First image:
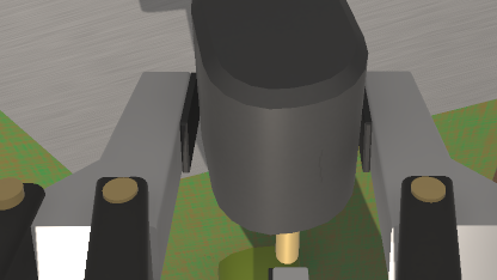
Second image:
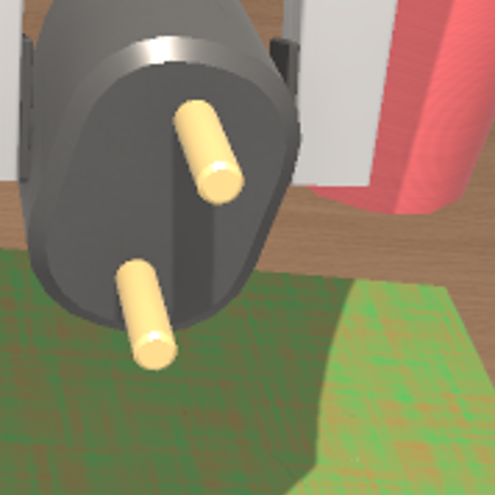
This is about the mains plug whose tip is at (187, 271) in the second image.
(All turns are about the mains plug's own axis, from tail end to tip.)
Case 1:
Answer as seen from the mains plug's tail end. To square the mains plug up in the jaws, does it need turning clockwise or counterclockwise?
Clockwise
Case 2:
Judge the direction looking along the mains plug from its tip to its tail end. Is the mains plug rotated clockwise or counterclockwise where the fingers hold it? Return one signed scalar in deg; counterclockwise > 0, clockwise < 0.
-14.0
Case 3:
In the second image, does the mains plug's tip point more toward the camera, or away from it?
Toward
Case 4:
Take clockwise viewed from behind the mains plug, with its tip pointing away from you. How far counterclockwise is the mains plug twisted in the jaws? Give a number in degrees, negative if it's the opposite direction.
+14.0
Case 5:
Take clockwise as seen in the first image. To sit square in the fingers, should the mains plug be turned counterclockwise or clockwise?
Clockwise
